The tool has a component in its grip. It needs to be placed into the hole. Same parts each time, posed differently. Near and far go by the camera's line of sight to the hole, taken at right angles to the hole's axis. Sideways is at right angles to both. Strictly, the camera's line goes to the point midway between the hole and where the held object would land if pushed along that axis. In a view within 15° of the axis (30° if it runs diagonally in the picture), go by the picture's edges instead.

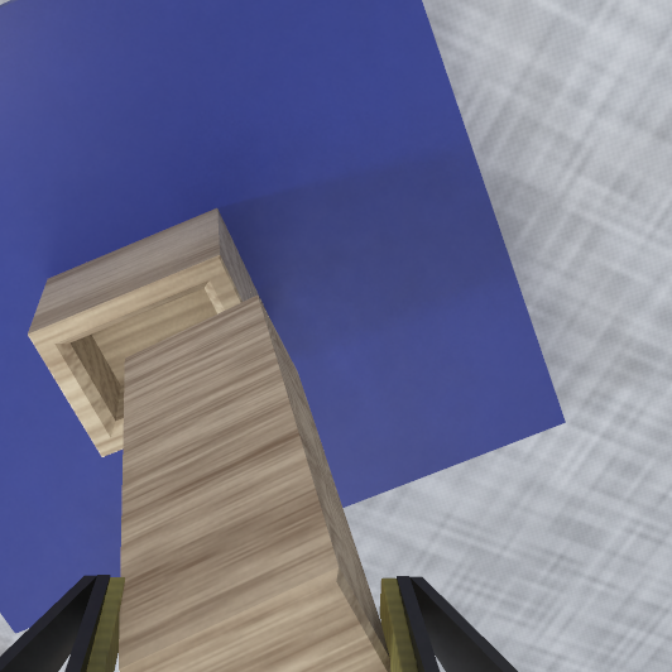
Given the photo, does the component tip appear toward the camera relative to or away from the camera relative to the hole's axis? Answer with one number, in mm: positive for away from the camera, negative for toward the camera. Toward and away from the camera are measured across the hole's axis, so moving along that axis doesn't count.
-5.5
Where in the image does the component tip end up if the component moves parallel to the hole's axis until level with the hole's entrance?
(211, 338)
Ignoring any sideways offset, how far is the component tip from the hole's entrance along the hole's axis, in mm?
9.4 mm

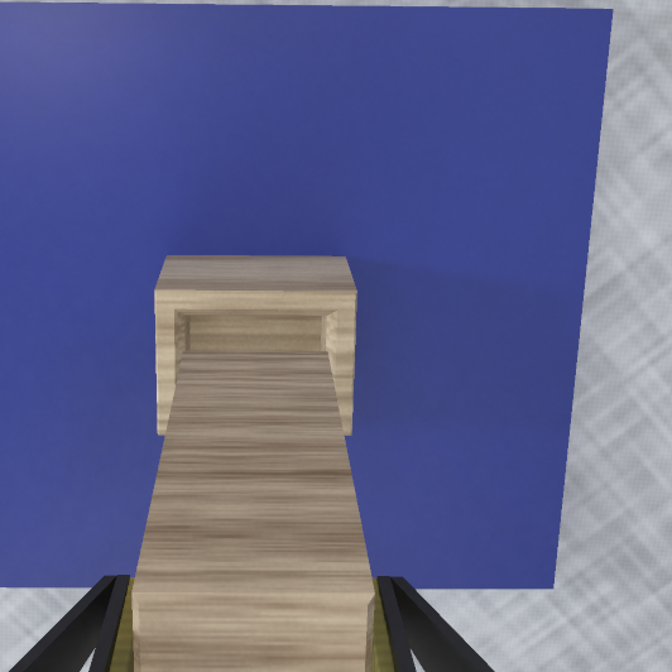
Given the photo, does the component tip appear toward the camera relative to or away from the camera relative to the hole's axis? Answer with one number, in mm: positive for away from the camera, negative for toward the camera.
0.0
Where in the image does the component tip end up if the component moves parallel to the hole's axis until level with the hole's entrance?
(255, 365)
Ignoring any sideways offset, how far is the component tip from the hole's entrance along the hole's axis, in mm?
13.6 mm

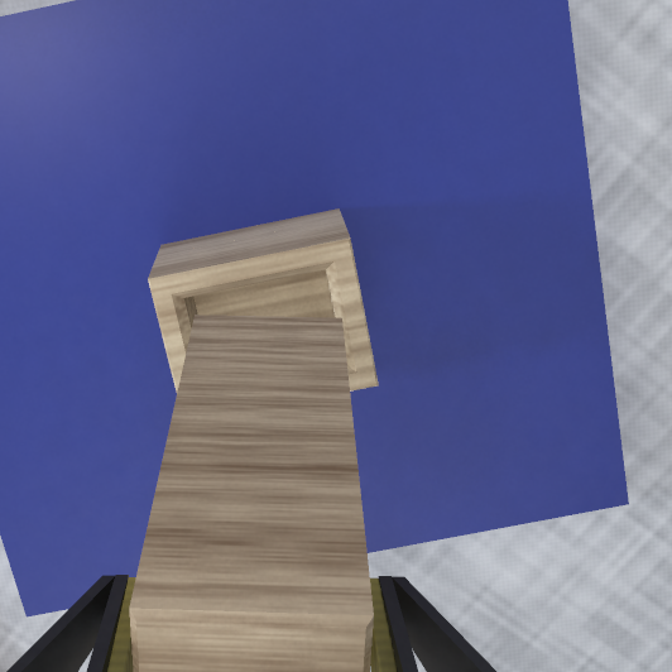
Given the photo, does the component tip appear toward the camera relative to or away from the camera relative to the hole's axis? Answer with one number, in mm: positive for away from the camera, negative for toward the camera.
0.1
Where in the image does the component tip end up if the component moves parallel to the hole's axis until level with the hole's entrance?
(267, 334)
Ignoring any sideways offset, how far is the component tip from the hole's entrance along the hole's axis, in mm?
11.9 mm

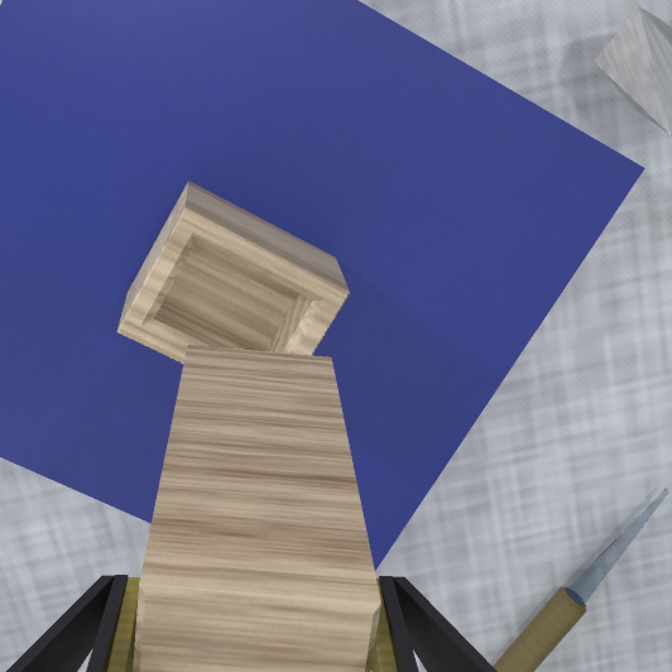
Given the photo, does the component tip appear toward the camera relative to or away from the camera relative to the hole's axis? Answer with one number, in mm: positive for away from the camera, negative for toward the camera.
5.8
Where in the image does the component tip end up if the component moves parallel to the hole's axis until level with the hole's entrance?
(249, 335)
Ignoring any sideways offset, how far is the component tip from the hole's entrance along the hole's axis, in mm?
28.1 mm

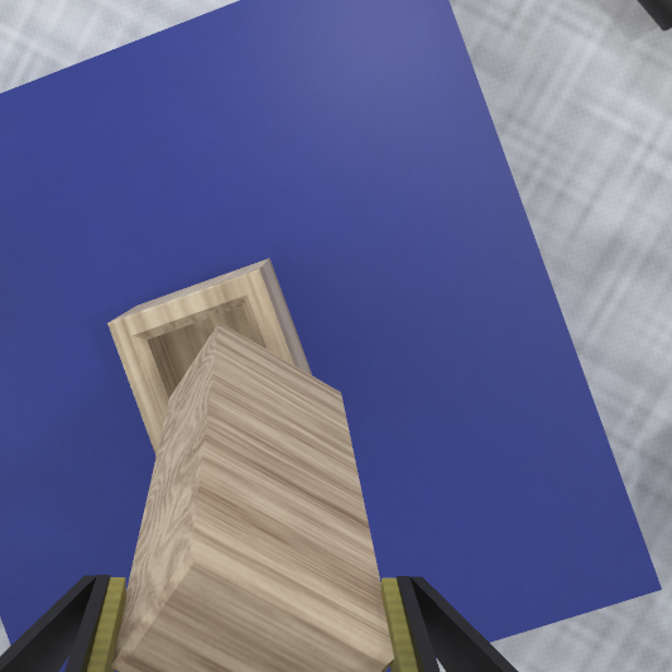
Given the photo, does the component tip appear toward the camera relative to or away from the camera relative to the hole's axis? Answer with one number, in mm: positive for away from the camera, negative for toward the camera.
-4.5
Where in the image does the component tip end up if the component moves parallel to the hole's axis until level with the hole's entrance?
(256, 389)
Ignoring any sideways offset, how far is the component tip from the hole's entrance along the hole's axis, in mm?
3.6 mm

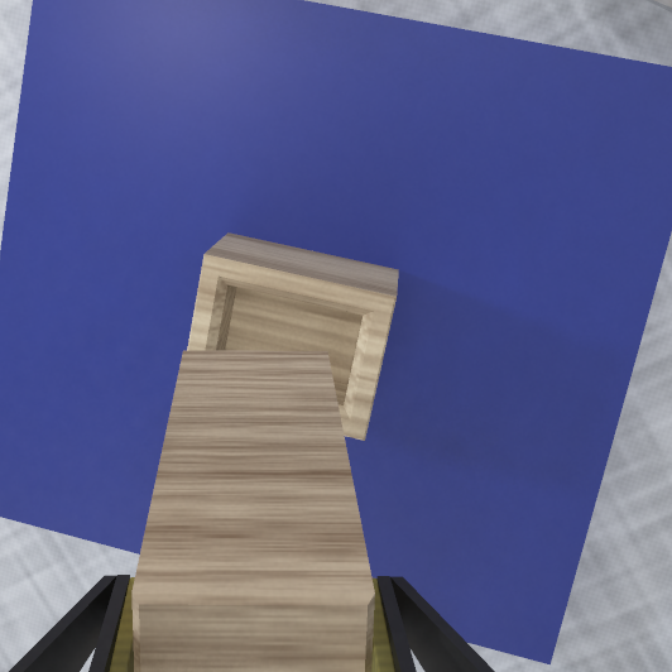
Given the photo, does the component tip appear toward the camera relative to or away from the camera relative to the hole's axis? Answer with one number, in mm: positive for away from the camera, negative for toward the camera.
4.4
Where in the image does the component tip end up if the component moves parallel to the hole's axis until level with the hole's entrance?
(270, 363)
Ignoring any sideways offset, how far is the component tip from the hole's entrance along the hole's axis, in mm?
18.3 mm

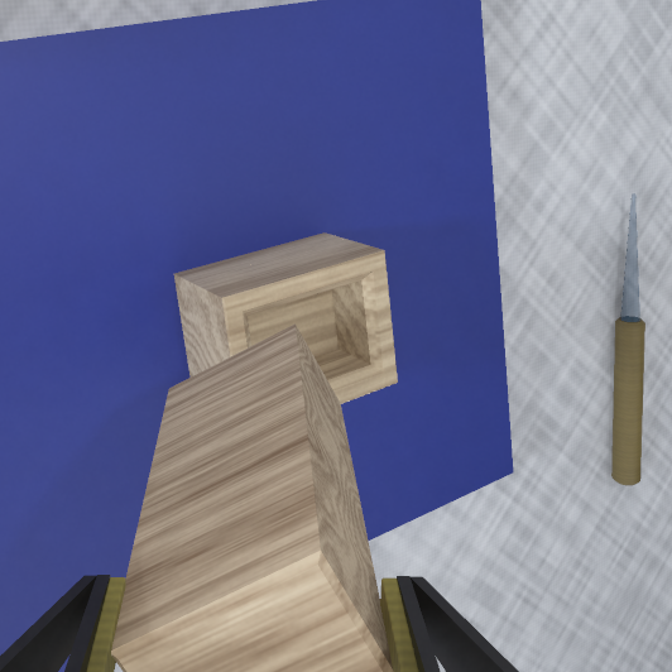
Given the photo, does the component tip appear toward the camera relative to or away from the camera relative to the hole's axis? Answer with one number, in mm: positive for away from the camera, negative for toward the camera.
-17.7
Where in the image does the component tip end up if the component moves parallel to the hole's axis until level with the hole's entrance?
(222, 371)
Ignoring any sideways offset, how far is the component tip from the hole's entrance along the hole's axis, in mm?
14.5 mm

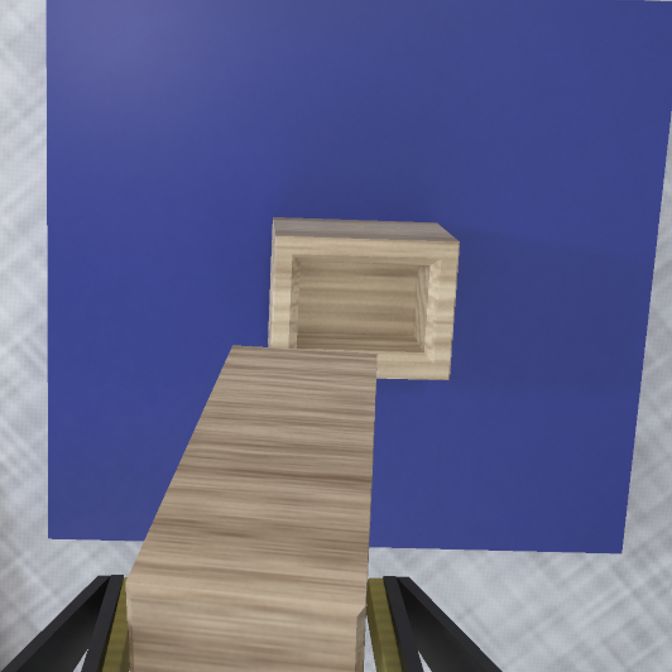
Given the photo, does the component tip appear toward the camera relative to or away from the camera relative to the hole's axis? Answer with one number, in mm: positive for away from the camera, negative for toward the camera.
3.0
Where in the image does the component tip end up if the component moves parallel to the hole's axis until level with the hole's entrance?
(296, 342)
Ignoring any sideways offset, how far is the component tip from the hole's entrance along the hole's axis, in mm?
31.2 mm
